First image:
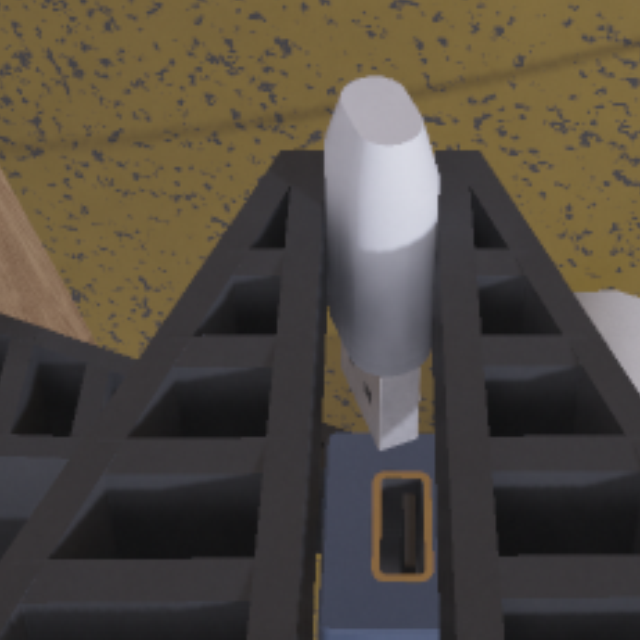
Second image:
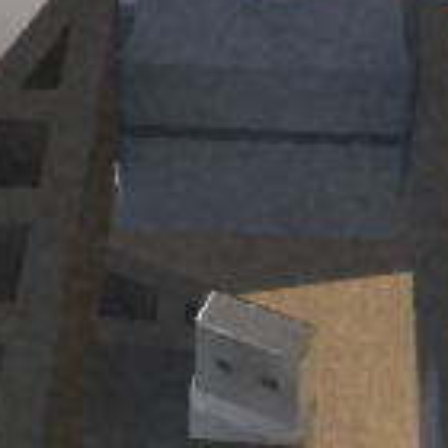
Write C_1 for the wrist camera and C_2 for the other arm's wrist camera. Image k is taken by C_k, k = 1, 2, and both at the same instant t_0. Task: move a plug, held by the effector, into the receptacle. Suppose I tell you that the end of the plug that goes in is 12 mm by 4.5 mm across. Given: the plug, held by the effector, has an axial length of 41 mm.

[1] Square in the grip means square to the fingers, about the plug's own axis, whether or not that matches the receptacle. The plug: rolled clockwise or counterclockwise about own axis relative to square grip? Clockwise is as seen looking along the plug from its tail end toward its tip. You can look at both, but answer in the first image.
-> Counterclockwise
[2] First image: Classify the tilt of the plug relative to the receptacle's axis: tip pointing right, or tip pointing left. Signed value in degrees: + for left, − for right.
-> -1
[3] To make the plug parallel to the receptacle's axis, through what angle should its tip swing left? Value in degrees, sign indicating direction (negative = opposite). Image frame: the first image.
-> 1
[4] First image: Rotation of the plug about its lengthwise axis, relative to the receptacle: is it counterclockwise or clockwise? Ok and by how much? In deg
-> Counterclockwise, 21°
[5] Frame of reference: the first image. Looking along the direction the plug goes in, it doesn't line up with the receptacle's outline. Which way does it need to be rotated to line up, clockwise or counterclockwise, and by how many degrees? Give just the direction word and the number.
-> clockwise 21
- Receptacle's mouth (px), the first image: (402, 524)
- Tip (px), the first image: (378, 402)
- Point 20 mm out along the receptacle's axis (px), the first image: (409, 414)
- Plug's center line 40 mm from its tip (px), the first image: (381, 119)
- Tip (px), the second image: (256, 324)
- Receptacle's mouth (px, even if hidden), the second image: (263, 157)
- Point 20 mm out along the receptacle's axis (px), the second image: (258, 285)
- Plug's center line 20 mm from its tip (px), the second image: (252, 436)
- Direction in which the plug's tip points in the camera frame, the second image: [0.04, -0.81, -0.59]
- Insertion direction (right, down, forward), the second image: [0.04, -0.80, -0.60]
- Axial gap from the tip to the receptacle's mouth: 22.0 mm
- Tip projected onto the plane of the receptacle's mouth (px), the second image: (262, 185)
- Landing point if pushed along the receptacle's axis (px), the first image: (373, 524)
